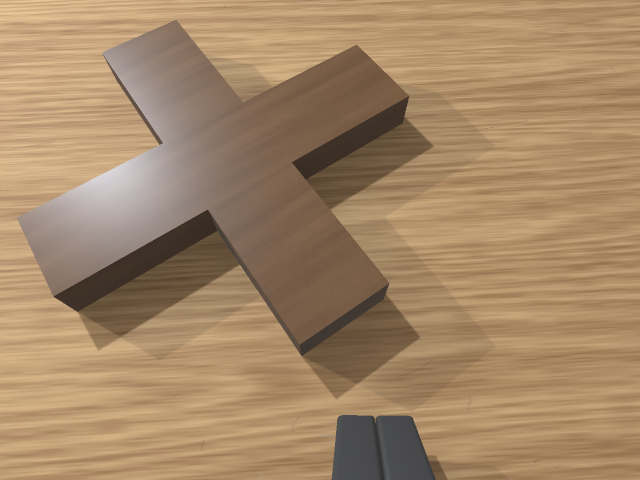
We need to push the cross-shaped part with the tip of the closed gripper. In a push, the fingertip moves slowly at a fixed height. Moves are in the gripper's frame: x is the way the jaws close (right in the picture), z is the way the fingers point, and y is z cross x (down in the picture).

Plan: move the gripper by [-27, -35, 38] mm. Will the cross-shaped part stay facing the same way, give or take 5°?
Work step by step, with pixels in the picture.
The push goes from [374, 436] to [275, 249].
In the picture, it goes mostly up.
The center of mass is at [230, 165].
The push's line passes through the center of mass.
Pushing up, through the center of mass, slides it with almost no turn.
Answer: Yes.

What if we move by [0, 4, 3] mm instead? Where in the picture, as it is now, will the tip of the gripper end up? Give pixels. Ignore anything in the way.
[372, 439]
